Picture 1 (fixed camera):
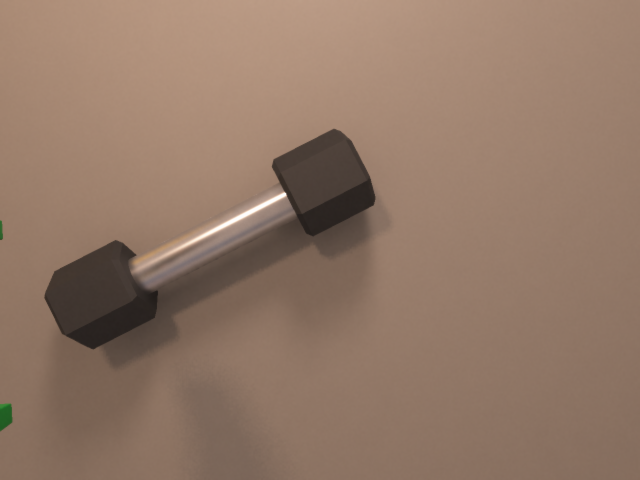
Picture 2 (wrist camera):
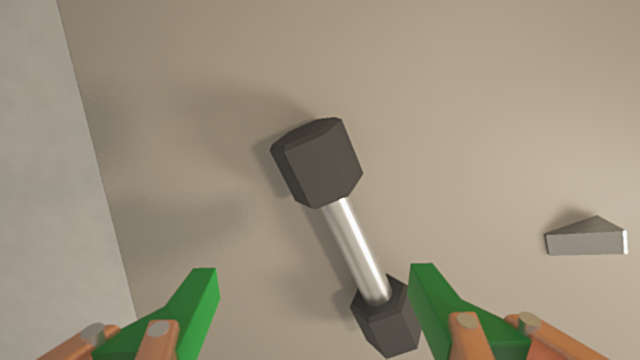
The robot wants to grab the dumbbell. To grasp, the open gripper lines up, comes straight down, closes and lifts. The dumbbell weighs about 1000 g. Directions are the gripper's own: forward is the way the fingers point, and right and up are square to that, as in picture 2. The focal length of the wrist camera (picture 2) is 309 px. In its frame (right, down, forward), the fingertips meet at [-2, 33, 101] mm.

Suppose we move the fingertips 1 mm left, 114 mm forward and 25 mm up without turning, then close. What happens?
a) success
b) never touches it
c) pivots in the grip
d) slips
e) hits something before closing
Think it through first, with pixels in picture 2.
Open fingertips: [261, 132] and [358, 131]
Their height above the table: 27 mm
Way in: clear.
The fingers overlap it by 18 mm from their tips.
They meet a corner or a slope.
That's too steep for friction to hold.
Answer: d

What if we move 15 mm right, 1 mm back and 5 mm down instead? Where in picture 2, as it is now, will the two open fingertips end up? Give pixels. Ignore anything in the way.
[265, 296] and [451, 291]

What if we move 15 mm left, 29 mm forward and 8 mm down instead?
[203, 253] and [350, 250]

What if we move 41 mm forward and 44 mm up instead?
[233, 123] and [389, 121]

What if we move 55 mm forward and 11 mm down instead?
[252, 229] and [375, 226]

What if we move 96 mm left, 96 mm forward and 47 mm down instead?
[120, 246] and [215, 245]

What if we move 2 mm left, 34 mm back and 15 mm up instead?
[153, 335] and [456, 327]
